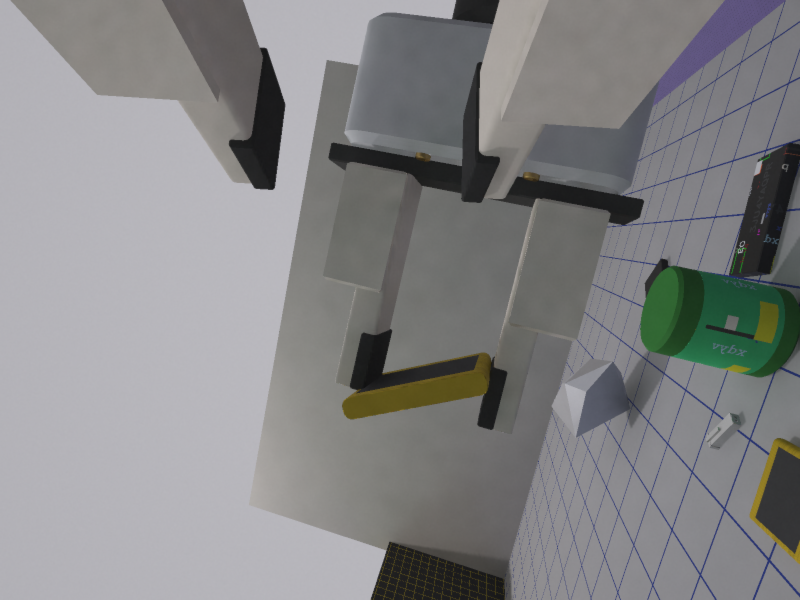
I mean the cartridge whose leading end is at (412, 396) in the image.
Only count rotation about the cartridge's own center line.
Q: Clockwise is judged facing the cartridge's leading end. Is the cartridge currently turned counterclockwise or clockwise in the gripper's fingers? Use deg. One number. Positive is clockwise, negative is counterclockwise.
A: -27
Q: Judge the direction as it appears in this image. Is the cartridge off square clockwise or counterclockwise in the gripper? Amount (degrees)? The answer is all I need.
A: 27 deg counterclockwise
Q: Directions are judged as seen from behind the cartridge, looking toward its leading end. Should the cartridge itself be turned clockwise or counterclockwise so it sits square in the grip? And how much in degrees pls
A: 27 deg counterclockwise
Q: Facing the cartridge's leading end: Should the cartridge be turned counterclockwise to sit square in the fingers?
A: No
